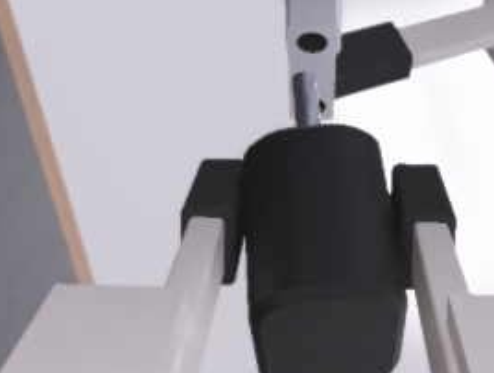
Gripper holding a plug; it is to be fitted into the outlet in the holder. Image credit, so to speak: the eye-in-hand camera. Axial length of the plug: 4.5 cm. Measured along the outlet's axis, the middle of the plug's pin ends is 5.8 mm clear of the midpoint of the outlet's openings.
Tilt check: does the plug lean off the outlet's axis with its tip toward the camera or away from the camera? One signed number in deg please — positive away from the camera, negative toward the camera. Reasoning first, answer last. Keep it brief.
Tip at (304, 108)
30 mm back along its center line: (320, 258)
If it were straight, that would be at (299, 257)
The difference has a component of 0.7 px away from the camera
At about 2.94 px/mm, that's 0.7 / 2.94 = 0.2 mm
Its back end leans asin(0.2 / 30) = 0° that way
So: 0
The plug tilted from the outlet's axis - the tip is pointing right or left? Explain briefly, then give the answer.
Tip at (304, 108)
30 mm back along its center line: (320, 258)
If it were straight, that would be at (299, 257)
The difference has a component of 21.4 px right
At about 6.16 px/mm, that's 21.4 / 6.16 = 3.5 mm
Its back end leans asin(3.5 / 30) = 7° that way, so its tip points left
So: Left
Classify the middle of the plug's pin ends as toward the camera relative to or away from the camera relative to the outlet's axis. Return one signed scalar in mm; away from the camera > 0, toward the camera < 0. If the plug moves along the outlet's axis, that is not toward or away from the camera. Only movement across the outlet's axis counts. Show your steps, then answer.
Tip at (304, 108), outlet at (311, 76)
Gap along the axis ≈ 5.8 mm
Pushed straight in, it lands at (305, 84)
Its miss has a component of 8.4 px away from the camera
Scale that way ≈ 3.3 px/mm
Offset = 8.4 / 3.3 = 2.5 mm
So: 2.5
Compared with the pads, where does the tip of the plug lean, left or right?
Left
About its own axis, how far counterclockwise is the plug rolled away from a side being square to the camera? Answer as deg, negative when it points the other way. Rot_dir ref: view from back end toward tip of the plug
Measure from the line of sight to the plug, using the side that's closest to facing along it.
-2
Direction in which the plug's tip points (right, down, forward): [-0.09, -0.72, 0.69]
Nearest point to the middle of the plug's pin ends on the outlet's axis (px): (311, 100)
